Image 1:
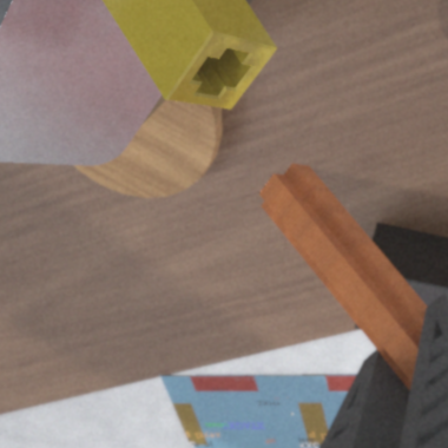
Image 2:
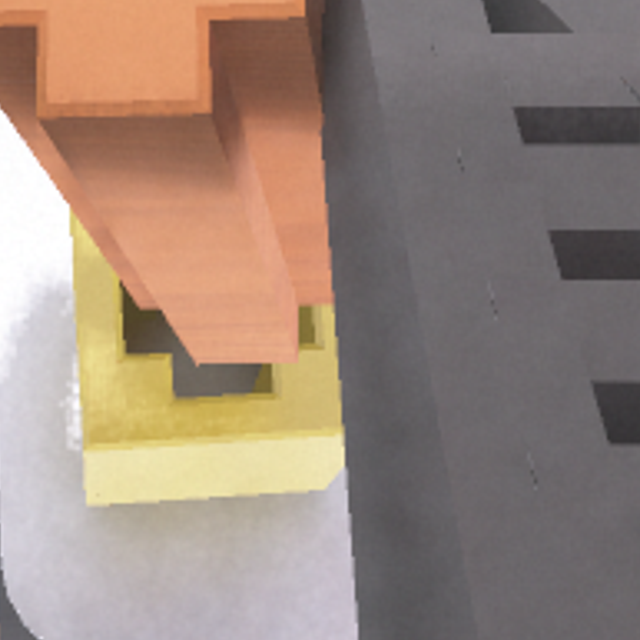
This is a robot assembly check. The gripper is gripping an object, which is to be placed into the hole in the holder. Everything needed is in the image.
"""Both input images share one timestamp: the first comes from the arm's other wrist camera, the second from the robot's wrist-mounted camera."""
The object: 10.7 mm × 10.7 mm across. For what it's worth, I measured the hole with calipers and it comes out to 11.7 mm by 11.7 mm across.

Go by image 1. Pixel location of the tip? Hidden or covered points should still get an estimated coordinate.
[284, 184]
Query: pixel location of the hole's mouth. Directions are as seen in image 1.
[223, 74]
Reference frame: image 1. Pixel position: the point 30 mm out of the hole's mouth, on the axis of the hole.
[302, 197]
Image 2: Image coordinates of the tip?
[247, 257]
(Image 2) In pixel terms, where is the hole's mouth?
[216, 298]
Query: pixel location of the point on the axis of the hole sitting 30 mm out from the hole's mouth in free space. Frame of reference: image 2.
[245, 185]
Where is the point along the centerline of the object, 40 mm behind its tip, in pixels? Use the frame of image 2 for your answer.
[162, 39]
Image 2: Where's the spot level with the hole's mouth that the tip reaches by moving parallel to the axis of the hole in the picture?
[220, 347]
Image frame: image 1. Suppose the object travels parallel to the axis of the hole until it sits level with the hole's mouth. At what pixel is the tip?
[211, 72]
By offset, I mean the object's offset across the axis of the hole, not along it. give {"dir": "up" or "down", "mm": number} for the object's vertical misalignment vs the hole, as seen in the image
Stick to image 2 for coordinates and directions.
{"dir": "down", "mm": 3}
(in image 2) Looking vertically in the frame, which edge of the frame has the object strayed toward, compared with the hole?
The bottom edge
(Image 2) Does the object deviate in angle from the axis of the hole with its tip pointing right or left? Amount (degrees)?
Right, 8°
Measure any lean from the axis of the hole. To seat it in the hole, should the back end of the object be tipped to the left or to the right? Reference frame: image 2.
right
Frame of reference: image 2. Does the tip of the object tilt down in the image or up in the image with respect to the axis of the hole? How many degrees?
Up, 1°
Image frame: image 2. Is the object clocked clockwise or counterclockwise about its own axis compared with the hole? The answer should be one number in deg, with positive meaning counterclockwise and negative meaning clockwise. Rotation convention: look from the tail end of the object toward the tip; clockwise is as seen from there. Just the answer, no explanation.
-4
